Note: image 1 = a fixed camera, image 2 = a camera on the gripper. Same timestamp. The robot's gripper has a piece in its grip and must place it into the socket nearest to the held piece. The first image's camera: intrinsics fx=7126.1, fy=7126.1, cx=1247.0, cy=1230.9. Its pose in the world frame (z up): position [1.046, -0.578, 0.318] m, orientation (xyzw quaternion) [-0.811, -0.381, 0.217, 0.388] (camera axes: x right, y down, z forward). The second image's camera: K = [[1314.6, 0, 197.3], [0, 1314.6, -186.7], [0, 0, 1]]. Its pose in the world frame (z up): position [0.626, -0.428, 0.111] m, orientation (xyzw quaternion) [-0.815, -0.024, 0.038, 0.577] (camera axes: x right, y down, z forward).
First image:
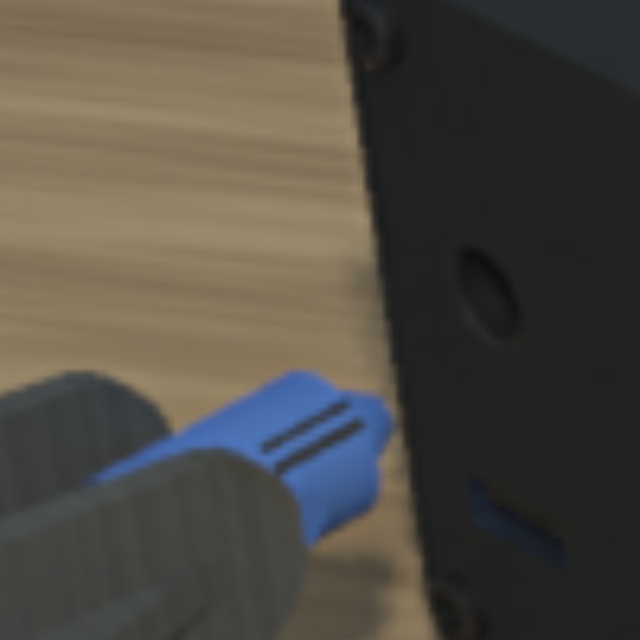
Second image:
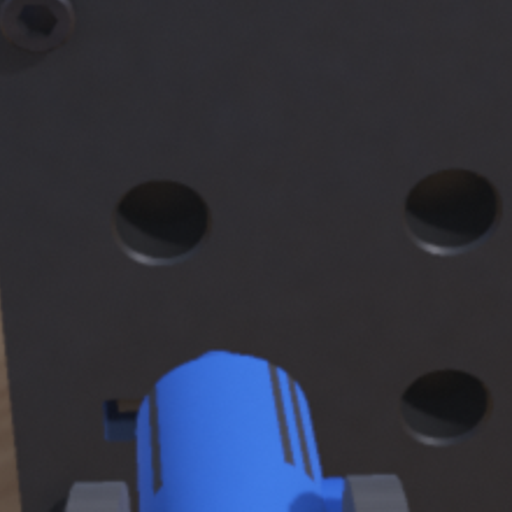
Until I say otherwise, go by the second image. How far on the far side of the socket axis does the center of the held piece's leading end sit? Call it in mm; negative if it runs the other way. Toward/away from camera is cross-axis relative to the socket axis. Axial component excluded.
2
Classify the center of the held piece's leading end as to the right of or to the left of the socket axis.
right
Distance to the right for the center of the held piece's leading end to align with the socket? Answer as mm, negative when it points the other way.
-4
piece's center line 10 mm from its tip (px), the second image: (229, 478)
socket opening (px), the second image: (161, 223)
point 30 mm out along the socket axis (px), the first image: (180, 446)
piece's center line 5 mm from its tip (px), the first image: (328, 442)
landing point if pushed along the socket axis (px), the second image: (211, 246)
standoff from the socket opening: 15 mm
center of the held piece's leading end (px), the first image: (376, 415)
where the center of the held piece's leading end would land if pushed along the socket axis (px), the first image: (523, 343)
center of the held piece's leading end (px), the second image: (216, 371)
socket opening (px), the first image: (485, 296)
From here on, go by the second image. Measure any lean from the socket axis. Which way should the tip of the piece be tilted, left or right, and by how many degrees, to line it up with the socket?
Right, 4 degrees
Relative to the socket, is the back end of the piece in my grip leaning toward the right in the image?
Yes
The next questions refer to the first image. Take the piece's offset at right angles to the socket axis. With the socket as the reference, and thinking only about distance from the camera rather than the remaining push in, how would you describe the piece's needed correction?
Further from the camera
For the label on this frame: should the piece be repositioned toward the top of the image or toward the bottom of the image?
Top
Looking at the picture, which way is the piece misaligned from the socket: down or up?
Down
